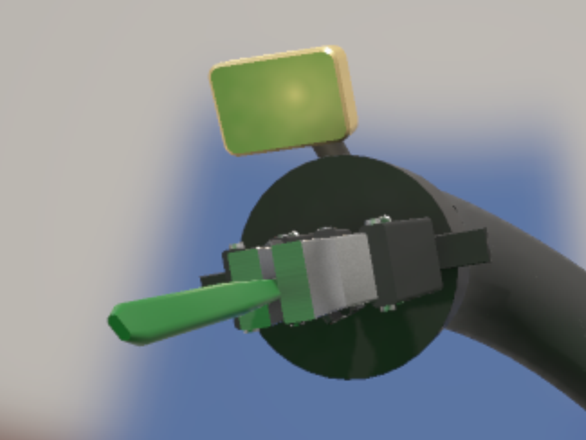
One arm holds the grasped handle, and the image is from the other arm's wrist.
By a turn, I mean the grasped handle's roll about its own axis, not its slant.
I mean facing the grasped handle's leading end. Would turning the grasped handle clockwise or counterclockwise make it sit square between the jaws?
clockwise

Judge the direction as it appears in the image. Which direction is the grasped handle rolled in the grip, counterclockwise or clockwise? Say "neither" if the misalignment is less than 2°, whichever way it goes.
counterclockwise

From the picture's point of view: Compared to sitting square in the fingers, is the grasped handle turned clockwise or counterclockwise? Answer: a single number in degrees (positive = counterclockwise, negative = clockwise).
30
